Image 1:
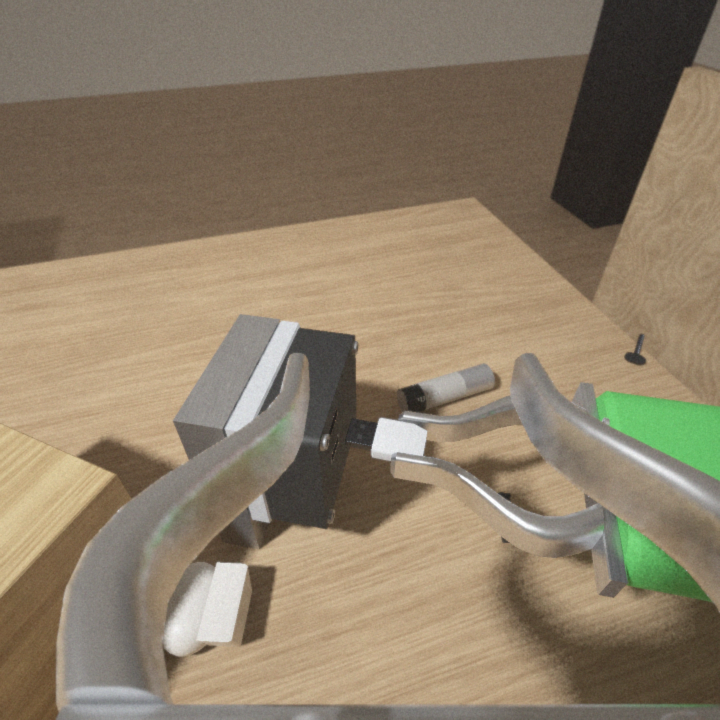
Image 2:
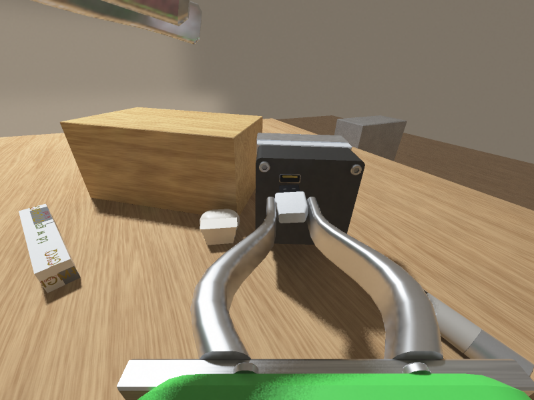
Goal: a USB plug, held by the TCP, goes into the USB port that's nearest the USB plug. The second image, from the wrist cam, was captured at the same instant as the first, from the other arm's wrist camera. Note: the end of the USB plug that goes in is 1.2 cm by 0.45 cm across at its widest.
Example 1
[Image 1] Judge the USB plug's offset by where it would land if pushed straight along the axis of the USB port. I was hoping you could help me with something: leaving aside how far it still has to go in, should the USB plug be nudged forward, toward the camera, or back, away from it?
forward
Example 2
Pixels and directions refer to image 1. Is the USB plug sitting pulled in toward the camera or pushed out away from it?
Pushed out away from the camera, 2.1 mm.
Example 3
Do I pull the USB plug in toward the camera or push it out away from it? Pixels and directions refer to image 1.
Pull it in toward the camera, 2.1 mm.
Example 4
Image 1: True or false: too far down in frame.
True
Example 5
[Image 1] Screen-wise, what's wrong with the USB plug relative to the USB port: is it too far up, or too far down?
It's too far down on the screen.
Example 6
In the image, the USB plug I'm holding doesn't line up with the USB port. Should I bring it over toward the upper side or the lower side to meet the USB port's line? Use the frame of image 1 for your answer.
upper
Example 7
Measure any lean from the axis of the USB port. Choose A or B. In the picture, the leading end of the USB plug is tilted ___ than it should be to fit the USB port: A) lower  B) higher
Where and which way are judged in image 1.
B
